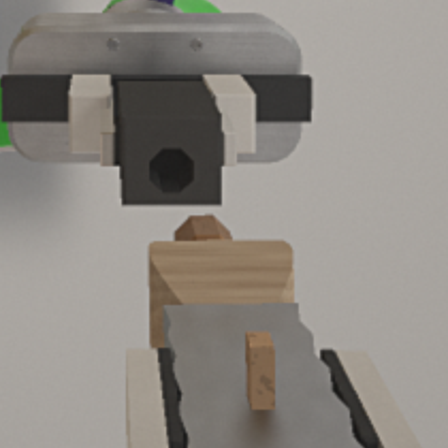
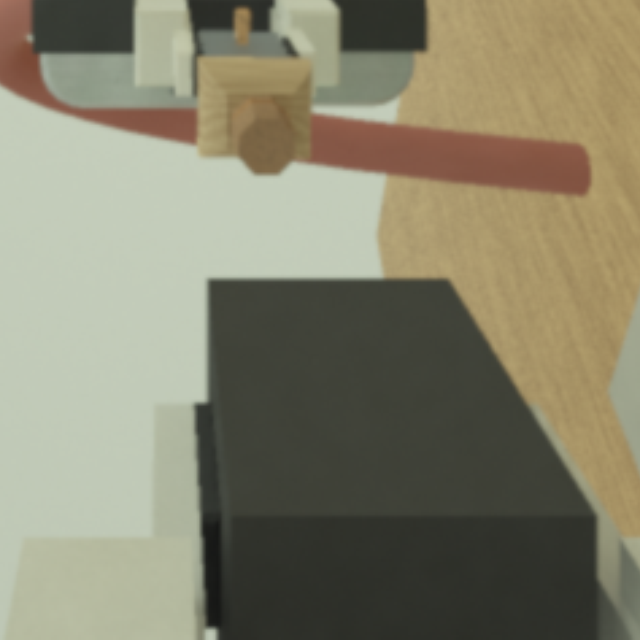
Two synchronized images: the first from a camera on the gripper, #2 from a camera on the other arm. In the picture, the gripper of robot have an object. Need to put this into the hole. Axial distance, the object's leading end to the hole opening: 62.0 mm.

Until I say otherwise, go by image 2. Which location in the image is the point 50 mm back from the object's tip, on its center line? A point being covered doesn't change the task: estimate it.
(244, 74)
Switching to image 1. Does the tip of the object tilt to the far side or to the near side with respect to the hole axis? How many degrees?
0°
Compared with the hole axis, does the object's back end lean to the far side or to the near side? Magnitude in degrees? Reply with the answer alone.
0°
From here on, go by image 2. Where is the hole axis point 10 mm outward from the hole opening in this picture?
(314, 354)
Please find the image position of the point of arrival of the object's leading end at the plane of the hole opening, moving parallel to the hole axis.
(324, 325)
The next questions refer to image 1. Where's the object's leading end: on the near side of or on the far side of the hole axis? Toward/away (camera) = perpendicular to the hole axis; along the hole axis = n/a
Near side
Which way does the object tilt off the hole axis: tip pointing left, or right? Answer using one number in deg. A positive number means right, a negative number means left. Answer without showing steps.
0
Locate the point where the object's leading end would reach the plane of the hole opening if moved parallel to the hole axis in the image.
(172, 138)
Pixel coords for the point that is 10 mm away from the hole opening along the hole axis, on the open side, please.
(174, 184)
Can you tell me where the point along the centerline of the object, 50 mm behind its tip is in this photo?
(251, 417)
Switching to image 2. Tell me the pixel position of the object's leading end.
(267, 146)
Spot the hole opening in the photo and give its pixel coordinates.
(328, 401)
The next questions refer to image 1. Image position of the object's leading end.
(201, 240)
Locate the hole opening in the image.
(171, 170)
